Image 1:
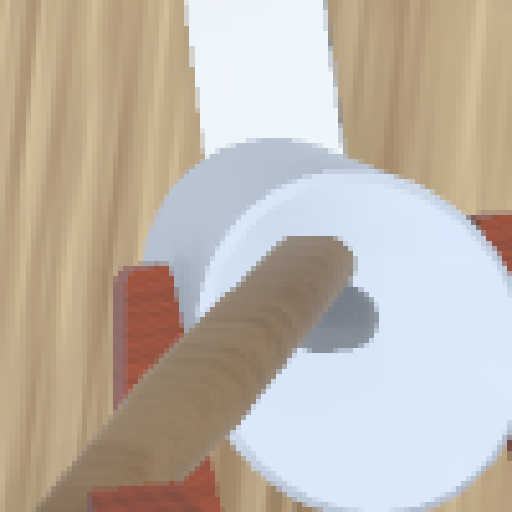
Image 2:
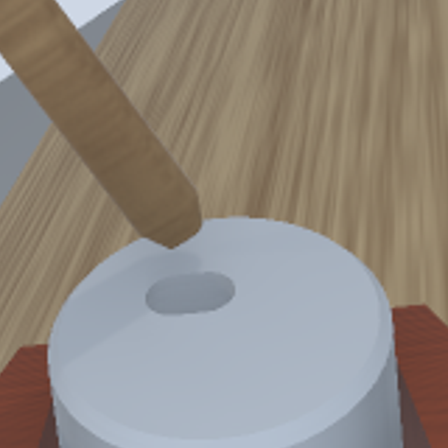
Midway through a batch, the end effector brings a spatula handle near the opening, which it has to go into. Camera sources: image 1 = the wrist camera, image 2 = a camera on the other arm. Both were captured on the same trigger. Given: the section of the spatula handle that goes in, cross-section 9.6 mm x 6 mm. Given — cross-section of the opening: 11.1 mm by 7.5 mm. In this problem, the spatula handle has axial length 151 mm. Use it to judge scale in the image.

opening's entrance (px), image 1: (332, 319)
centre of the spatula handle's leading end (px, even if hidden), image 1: (321, 253)
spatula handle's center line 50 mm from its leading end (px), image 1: (207, 381)
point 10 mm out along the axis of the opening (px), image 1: (358, 338)
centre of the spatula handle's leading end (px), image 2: (184, 233)
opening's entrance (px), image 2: (190, 293)
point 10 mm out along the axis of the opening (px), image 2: (181, 217)
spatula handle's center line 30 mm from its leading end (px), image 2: (49, 55)
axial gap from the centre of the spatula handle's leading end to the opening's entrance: 2.7 mm
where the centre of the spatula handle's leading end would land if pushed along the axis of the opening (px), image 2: (186, 252)
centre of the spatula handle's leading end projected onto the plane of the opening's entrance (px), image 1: (315, 249)
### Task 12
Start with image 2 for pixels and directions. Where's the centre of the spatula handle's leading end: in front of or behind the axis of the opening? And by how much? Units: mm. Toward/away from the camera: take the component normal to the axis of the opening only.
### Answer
behind, 8.3 mm
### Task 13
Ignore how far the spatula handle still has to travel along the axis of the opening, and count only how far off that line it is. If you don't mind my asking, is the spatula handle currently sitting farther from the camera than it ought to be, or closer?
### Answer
farther
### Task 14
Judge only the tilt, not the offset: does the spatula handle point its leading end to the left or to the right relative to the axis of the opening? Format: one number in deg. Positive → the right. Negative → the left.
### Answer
28.7
